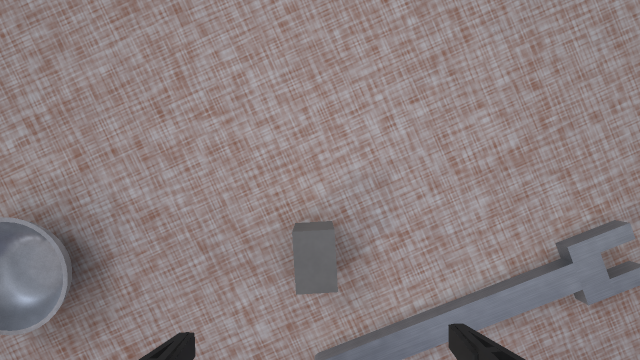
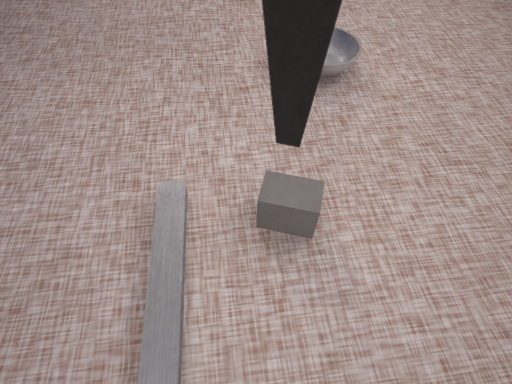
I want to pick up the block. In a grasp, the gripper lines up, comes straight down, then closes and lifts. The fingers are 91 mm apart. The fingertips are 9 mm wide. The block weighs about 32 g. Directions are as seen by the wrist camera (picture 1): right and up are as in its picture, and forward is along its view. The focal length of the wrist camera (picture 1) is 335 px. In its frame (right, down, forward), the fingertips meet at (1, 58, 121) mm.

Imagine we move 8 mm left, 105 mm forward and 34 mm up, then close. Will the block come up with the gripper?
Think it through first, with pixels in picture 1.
Open fingertips: (241, 216) and (376, 212)
Their height above the table: 19 mm
Way in: clear.
Between the pads: nothing. They close 3 mm to the side of it.
Answer: No
